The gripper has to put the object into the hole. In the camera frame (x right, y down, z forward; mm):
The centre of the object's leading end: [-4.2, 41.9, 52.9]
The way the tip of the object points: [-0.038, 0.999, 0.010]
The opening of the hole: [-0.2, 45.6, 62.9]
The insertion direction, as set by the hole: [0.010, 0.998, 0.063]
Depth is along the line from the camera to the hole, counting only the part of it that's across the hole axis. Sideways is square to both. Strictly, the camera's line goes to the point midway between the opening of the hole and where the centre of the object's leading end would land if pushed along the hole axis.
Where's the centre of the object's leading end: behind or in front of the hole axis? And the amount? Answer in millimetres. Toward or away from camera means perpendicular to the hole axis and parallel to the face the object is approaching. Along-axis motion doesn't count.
in front, 9.5 mm
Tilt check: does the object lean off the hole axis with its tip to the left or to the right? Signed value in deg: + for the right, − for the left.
-3
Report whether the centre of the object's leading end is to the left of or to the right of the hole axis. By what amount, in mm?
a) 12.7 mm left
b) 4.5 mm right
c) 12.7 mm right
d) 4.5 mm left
d
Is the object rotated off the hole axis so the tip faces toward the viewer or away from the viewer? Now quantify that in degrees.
toward, 3°
